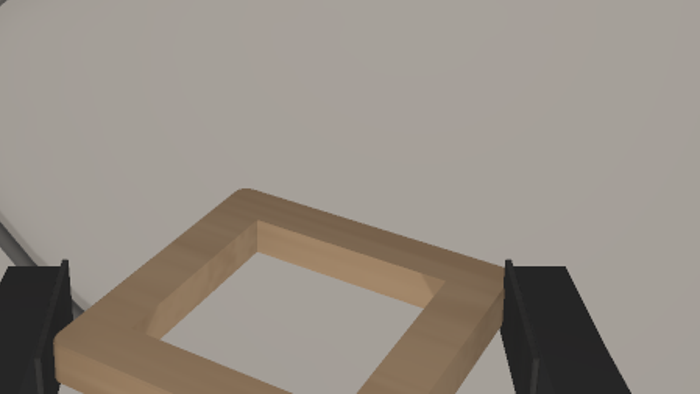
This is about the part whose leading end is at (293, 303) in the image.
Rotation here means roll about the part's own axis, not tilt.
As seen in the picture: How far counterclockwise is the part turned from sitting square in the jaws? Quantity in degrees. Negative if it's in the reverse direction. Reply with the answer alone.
-31
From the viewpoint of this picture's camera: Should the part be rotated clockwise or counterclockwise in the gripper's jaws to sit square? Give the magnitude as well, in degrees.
31 degrees counterclockwise
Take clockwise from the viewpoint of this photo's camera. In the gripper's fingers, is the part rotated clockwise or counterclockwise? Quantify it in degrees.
31 degrees clockwise
